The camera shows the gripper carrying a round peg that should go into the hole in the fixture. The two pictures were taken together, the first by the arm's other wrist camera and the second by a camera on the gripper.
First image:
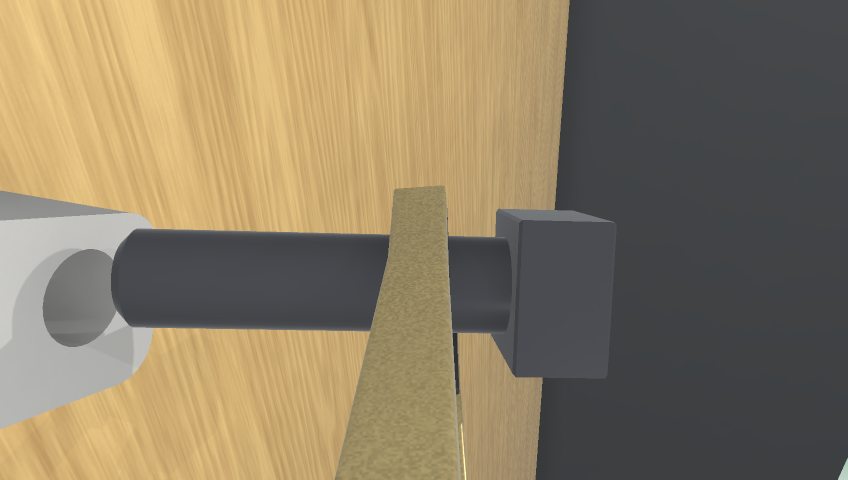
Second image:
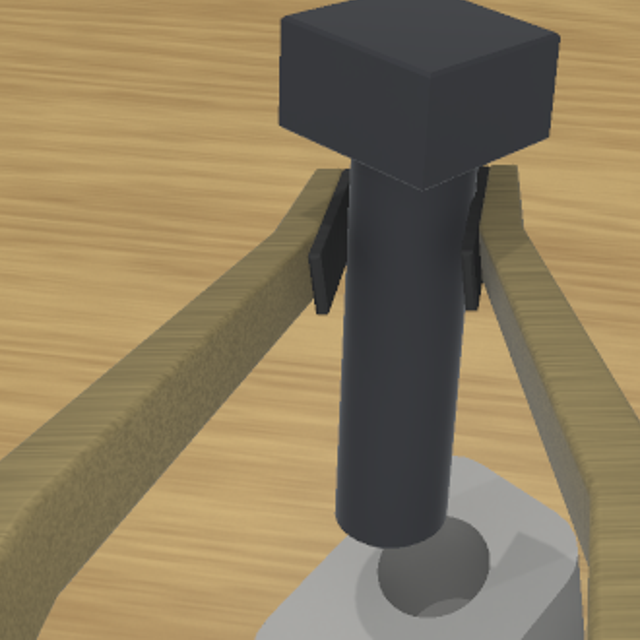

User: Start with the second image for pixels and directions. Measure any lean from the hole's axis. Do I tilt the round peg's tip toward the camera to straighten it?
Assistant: No.
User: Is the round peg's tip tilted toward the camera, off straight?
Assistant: Yes.
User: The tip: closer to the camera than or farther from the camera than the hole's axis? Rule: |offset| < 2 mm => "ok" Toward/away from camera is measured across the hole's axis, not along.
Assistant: Farther
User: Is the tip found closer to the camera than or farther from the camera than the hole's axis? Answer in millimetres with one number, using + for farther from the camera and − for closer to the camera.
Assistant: 3.8
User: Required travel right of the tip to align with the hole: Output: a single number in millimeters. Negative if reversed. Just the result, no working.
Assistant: 4.9
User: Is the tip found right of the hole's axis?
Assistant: No
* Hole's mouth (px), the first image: (84, 297)
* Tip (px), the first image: (126, 277)
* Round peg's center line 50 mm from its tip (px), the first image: (409, 283)
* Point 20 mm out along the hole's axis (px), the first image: (174, 317)
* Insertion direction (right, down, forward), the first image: [-0.94, -0.15, 0.30]
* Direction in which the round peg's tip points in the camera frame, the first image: [-1.00, -0.02, -0.05]
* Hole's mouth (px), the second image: (433, 565)
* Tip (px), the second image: (390, 520)
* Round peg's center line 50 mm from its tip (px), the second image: (409, 244)
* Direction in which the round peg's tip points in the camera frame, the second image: [-0.13, 0.90, 0.42]
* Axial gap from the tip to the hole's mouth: 10.7 mm
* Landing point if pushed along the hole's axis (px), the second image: (399, 554)
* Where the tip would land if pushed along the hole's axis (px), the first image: (78, 267)
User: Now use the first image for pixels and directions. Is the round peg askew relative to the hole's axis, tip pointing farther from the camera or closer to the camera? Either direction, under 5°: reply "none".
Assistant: Closer
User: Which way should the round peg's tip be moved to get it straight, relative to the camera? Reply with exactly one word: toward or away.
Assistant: away
